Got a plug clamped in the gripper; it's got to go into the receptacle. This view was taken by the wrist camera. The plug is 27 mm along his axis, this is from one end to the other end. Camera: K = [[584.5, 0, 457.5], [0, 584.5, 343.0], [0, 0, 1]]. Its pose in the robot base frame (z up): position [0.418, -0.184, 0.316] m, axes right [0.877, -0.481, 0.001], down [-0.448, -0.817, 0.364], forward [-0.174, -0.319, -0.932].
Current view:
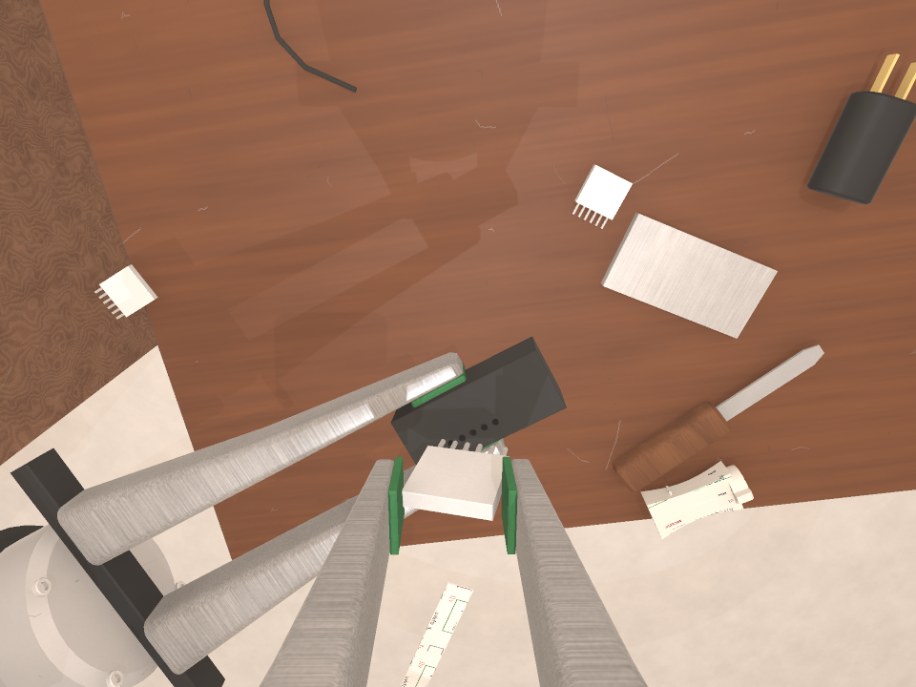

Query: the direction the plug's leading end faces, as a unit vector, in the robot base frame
[0.24, -0.11, -0.96]

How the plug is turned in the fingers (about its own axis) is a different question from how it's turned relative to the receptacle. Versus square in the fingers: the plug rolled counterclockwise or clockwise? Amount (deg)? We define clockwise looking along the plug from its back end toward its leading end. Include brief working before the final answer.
Across its leading end, its midline runs from (441, 440) to (507, 449)
Square in the fingers, that would run from (441, 440) to (507, 450)
So it's rolled about 1° counterclockwise
Answer: Counterclockwise, 1 degree

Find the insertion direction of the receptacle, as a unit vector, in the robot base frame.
[-0.01, -0.13, -0.99]

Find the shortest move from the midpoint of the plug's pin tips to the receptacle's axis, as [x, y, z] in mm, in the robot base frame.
[-1.2, 1.8, -0.2]

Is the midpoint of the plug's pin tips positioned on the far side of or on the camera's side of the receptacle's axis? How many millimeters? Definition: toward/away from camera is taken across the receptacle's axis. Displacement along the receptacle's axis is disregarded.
Far side, 0.8 mm

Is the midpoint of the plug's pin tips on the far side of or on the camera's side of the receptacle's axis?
Far side

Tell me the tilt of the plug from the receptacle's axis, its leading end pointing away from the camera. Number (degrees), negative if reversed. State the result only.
-9

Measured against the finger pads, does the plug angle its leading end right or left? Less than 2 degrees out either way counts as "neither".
Right

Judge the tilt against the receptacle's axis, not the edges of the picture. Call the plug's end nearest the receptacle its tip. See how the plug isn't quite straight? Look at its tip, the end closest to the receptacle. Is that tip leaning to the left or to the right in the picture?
Right

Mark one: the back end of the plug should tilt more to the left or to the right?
right

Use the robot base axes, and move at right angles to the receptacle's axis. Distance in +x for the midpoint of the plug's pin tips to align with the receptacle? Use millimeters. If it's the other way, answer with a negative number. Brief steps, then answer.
Move right ≈ -2.0 mm, along [0.84, -0.54, 0.07]
Move away from the camera ≈ -0.8 mm, along [-0.54, -0.83, 0.12]
x: -2.0 × 0.84 + -0.8 × -0.54 = -1.2 mm
Answer: -1.2

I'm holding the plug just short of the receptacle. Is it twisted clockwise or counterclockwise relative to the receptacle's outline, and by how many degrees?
Clockwise, 29 degrees.

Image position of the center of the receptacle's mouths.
(467, 435)

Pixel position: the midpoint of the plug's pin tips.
(473, 445)

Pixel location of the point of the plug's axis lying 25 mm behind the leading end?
(448, 501)

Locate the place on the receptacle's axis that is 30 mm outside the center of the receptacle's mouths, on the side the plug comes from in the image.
(462, 488)

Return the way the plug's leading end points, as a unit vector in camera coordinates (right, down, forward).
[0.26, -0.37, 0.89]

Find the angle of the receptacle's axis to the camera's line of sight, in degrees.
23 degrees

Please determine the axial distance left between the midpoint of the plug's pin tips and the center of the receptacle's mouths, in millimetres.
4.0 mm

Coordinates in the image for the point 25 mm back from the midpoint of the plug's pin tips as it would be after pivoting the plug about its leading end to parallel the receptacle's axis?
(470, 490)

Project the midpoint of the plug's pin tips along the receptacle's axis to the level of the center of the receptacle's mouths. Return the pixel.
(474, 439)

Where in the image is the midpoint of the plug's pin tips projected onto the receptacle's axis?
(466, 441)
